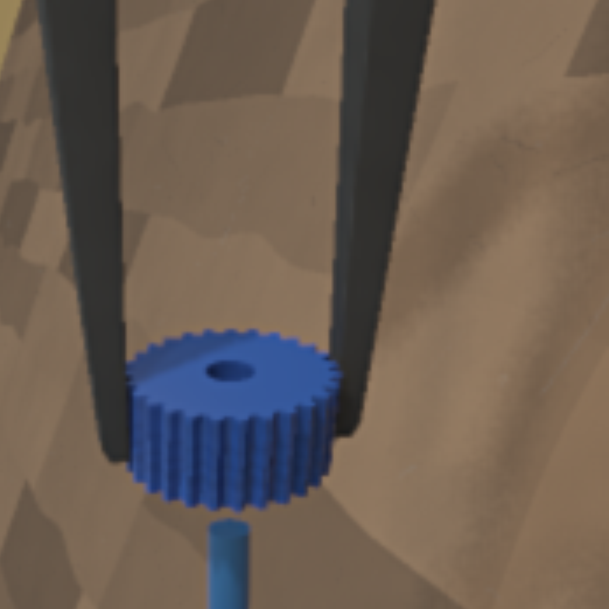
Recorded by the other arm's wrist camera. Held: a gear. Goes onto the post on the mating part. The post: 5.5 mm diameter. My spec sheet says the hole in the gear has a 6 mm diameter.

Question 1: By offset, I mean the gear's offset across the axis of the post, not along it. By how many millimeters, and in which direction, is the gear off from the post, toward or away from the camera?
2 mm away from the camera

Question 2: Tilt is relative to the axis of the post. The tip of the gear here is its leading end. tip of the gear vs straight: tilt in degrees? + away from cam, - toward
+6°

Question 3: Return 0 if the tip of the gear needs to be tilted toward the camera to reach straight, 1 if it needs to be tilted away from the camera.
0
